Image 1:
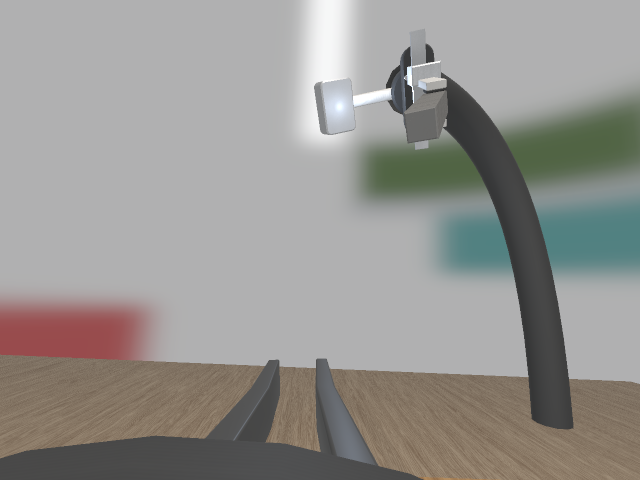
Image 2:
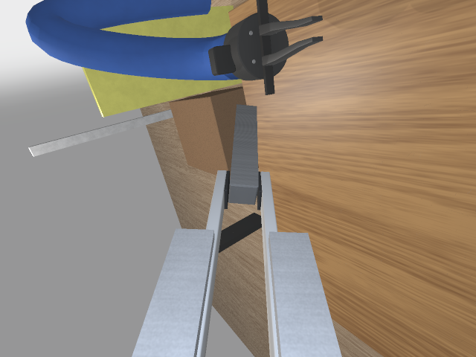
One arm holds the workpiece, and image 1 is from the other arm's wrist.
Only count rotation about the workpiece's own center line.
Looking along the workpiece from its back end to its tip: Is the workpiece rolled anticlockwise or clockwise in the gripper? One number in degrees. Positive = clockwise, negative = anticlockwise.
4
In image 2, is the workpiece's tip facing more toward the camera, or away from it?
away
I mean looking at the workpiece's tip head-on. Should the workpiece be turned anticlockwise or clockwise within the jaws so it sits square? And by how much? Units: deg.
4° clockwise
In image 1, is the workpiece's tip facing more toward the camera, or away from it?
toward
